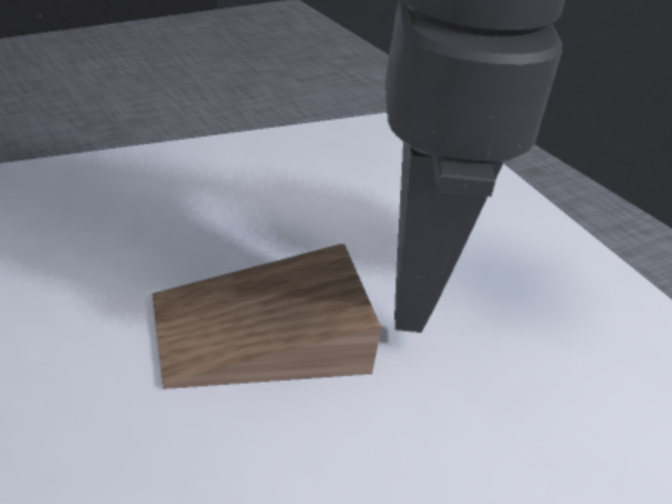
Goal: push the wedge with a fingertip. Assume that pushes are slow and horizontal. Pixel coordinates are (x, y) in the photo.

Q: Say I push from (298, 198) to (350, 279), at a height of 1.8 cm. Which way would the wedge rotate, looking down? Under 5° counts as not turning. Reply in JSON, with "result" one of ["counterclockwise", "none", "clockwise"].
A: {"result": "clockwise"}

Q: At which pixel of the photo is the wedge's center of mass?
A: (284, 317)
